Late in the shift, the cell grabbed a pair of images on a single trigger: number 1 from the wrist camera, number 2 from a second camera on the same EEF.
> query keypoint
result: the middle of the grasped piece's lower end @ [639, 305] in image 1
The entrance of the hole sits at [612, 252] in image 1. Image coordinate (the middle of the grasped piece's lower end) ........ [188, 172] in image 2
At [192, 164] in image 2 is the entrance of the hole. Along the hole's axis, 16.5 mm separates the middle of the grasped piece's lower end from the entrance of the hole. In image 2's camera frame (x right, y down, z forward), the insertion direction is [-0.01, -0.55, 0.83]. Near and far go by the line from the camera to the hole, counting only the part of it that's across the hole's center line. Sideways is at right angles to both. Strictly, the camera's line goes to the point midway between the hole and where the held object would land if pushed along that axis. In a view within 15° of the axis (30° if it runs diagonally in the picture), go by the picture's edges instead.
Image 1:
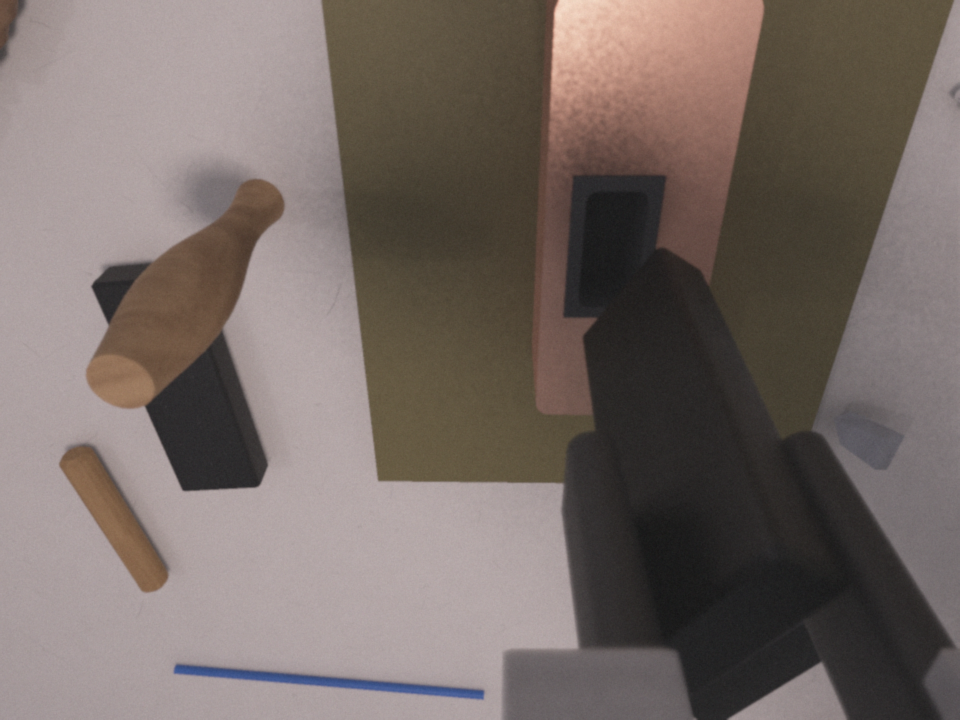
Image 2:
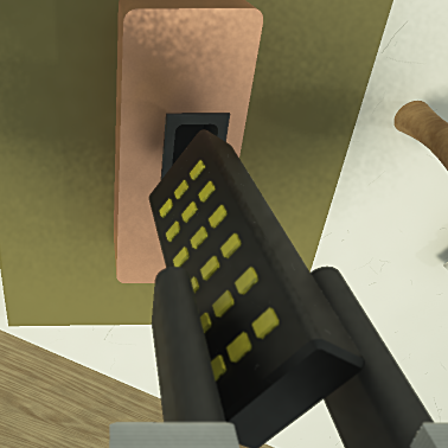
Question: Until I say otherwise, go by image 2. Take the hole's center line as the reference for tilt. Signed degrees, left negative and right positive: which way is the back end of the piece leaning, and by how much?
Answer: +1.6°
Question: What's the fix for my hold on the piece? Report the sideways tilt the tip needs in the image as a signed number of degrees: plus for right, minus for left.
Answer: 1.6°
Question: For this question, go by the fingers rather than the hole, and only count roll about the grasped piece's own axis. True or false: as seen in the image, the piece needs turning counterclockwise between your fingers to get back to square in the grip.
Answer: True
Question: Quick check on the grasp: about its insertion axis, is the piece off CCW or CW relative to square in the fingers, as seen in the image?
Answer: CW
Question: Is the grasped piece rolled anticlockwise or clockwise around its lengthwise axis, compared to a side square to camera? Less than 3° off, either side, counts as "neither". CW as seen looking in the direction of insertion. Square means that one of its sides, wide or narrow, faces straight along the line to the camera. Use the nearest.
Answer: Anticlockwise
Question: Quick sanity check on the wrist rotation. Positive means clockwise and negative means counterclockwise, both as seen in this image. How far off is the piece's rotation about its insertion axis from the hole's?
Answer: 32.0°
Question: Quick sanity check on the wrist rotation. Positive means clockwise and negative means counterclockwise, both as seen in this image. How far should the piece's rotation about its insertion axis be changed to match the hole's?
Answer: -32.0°
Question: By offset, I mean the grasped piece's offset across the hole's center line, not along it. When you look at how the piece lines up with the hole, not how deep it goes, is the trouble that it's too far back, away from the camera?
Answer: No
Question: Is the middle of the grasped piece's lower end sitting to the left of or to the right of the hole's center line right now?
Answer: Left
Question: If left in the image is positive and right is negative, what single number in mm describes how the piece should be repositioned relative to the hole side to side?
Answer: -2 mm
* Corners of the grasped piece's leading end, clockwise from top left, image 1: [659, 248], [698, 272], [622, 357], [585, 336]
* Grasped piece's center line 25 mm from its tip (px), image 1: [657, 365]
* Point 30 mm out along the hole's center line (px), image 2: [209, 210]
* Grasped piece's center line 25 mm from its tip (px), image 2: [206, 214]
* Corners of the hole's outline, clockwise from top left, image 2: [175, 124], [219, 124], [208, 201], [168, 202]
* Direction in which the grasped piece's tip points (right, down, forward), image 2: [-0.04, -0.55, 0.83]
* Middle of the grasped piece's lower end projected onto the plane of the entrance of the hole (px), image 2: [180, 150]
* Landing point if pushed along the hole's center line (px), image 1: [628, 274]
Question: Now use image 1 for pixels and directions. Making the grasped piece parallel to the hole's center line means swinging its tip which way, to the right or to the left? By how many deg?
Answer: 1.6° left
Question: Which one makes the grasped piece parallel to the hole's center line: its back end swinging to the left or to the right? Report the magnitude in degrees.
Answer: 1.6° right
